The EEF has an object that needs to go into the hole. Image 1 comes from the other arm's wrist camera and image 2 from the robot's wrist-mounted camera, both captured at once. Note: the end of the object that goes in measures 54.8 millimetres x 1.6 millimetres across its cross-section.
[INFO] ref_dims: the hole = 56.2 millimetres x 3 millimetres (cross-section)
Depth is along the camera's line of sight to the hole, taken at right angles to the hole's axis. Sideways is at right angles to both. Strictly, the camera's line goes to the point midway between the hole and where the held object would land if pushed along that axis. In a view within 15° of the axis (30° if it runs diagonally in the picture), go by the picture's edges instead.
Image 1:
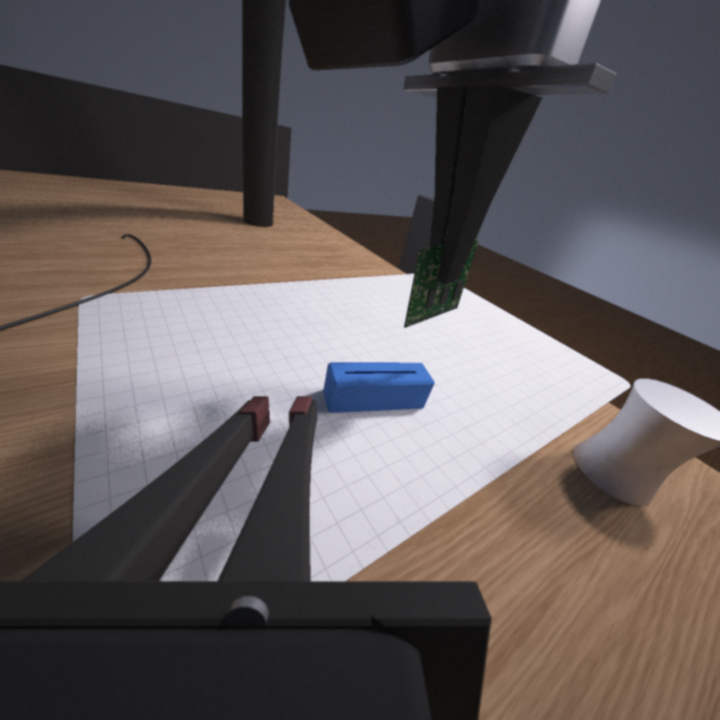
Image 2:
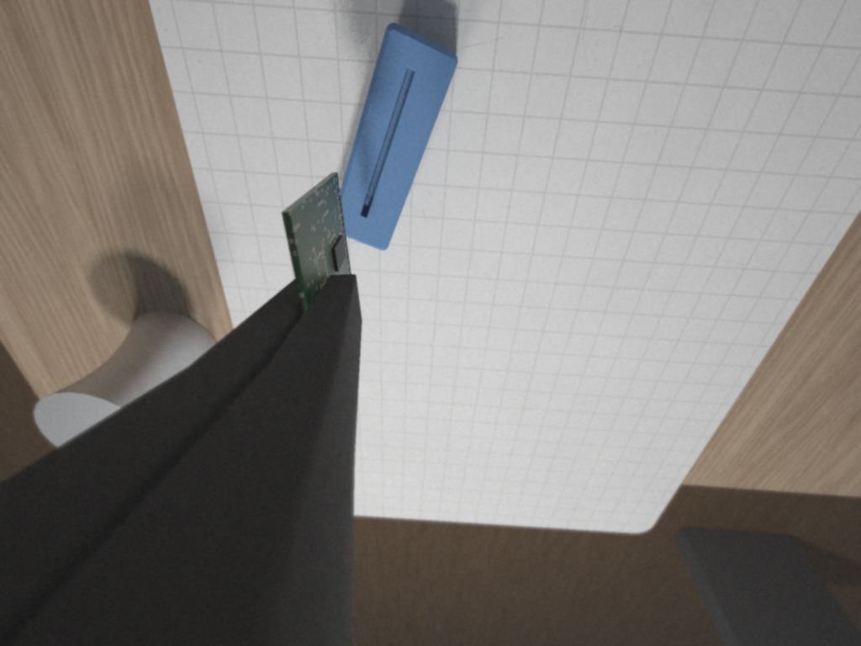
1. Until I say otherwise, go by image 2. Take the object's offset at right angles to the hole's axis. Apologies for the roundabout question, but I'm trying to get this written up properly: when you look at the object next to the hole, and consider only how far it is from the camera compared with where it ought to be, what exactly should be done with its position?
Move it closer to the camera

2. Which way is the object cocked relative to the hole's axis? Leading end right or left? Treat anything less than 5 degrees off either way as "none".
none

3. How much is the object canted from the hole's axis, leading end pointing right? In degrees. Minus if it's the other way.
0

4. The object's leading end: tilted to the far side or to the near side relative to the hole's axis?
Far side

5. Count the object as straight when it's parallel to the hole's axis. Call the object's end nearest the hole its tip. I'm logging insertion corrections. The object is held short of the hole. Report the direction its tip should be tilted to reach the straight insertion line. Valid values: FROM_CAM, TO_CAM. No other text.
TO_CAM

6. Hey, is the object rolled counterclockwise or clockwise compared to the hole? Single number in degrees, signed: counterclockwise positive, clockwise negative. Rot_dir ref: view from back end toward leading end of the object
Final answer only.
24

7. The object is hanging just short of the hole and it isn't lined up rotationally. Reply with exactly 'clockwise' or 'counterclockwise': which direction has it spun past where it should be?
counterclockwise

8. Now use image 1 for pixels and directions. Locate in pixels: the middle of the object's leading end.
(432, 317)

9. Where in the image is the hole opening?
(381, 372)

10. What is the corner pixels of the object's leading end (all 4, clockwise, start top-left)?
(404, 327), (455, 307), (457, 308), (405, 328)

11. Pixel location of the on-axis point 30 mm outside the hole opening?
(392, 338)

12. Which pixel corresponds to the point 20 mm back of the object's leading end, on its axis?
(439, 289)

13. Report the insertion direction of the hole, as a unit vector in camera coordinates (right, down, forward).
[-0.18, 0.79, 0.58]

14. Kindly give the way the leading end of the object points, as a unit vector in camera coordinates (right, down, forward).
[-0.08, 0.80, 0.59]

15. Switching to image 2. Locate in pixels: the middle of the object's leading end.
(347, 262)

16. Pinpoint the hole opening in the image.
(384, 150)

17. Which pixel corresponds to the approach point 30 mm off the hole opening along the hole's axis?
(372, 169)

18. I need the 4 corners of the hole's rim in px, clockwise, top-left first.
(407, 68), (415, 72), (366, 218), (359, 215)

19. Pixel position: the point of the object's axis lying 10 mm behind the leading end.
(342, 274)

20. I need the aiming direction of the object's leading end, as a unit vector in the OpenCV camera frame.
[-0.03, -0.47, 0.88]

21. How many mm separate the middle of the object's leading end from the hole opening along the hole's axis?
45.8 mm

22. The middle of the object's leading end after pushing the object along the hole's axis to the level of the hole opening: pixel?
(370, 214)

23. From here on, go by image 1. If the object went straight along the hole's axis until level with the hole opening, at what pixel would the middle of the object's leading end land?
(412, 370)

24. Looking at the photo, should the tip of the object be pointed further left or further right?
It should be pointed further left.

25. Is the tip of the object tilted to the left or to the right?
The tip is tilted to the right.
